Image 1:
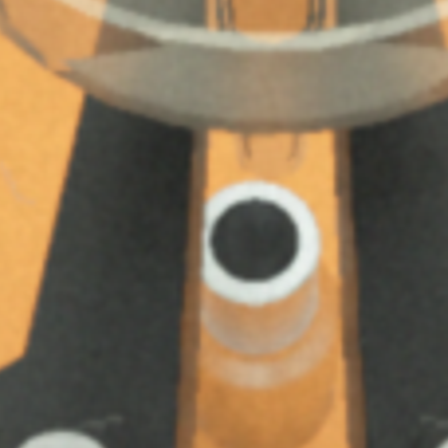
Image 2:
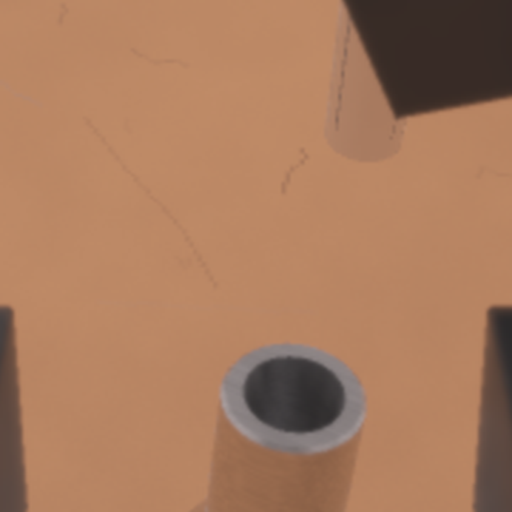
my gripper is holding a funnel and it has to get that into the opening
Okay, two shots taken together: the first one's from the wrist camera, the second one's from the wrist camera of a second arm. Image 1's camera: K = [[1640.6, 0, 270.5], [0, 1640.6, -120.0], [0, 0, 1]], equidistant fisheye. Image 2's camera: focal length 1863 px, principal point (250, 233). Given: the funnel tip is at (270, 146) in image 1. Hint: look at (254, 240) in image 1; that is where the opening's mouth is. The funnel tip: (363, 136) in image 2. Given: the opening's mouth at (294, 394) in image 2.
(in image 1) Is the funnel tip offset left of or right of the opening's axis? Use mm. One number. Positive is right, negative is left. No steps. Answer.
1.7

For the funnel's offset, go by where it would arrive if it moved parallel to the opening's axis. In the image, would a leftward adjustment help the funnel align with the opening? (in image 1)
Yes

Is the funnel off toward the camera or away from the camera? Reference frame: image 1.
toward the camera

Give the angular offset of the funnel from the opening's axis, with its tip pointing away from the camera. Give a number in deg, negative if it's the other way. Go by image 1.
0
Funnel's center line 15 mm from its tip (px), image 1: (270, 70)
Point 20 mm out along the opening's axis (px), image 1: (251, 167)
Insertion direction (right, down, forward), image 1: [0.00, 0.53, 0.85]
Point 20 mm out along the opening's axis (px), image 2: (321, 233)
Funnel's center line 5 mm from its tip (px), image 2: (371, 88)
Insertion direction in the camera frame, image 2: [-0.10, 0.73, 0.68]
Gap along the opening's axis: 29.6 mm
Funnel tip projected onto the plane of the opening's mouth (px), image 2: (318, 384)
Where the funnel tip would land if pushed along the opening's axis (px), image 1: (272, 258)
